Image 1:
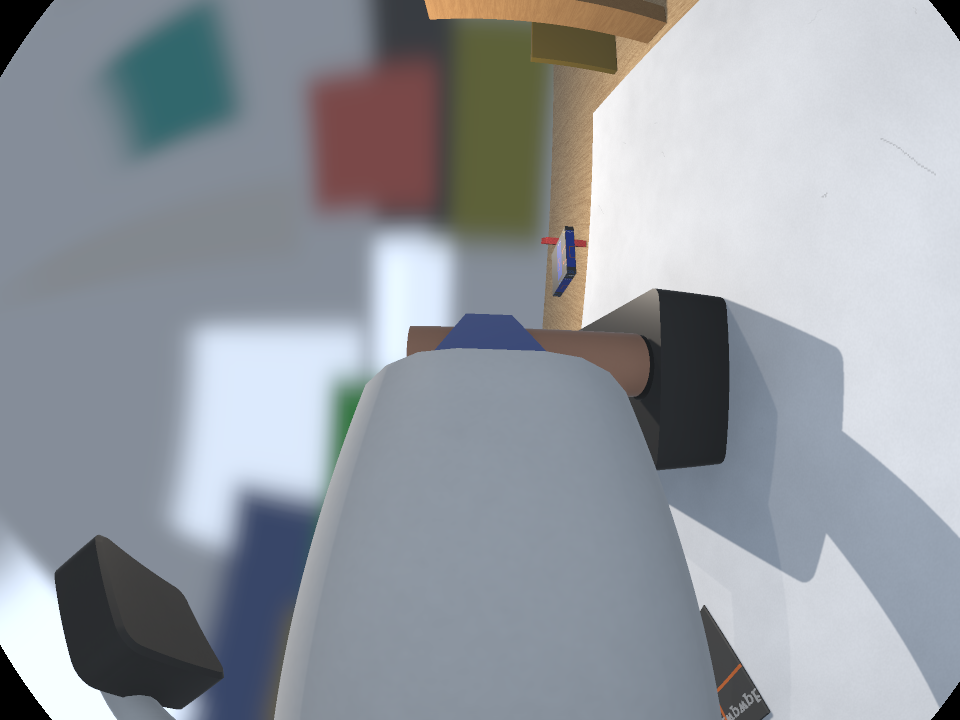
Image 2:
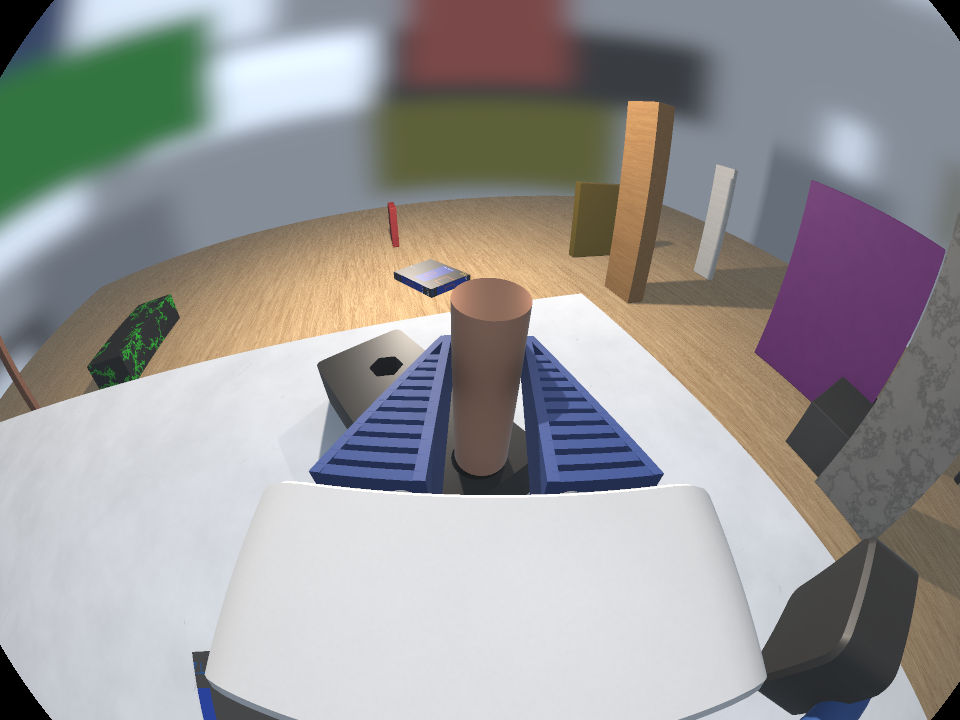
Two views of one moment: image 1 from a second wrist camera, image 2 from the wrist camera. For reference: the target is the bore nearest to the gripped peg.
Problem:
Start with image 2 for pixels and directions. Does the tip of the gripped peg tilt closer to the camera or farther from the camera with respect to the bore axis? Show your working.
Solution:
Tip at (480, 453)
50 mm back along its center line: (485, 381)
If it were straight, that would be at (480, 374)
The difference has a component of 7.4 px closer to the camera
At about 1.65 px/mm, that's 7.4 / 1.65 = 4.5 mm
Its back end leans asin(4.5 / 50) = 5° that way, so its tip points farther from the camera
=> farther
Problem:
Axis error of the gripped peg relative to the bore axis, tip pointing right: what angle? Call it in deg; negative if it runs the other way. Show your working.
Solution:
Tip at (480, 453)
50 mm back along its center line: (485, 381)
If it were straight, that would be at (480, 374)
The difference has a component of 5.5 px right
At about 2.58 px/mm, that's 5.5 / 2.58 = 2.1 mm
Its back end leans asin(2.1 / 50) = 2° that way, so its tip points left
=> -2
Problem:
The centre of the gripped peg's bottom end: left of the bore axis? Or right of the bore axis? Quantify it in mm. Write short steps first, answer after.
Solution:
Tip at (480, 453), bore at (478, 457)
Gap along the axis ≈ 3.4 mm
Pushed straight in, it lands at (481, 457)
Its miss has a component of 2.7 px right
Scale that way ≈ 2.02 px/mm
Offset = 2.7 / 2.02 = 1.3 mm
=> right, 1.3 mm
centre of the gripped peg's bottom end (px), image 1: (633, 365)
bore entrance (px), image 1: (639, 367)
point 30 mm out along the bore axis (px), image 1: (570, 365)
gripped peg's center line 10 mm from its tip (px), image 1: (611, 364)
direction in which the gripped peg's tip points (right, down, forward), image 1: [0.99, 0.02, 0.13]
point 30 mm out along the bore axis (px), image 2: (477, 415)
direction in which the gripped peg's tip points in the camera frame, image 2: [-0.06, 0.74, 0.67]
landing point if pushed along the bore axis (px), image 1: (640, 365)
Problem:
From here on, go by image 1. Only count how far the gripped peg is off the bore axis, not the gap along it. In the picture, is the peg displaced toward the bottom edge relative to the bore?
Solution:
No
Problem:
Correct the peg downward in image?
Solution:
Yes
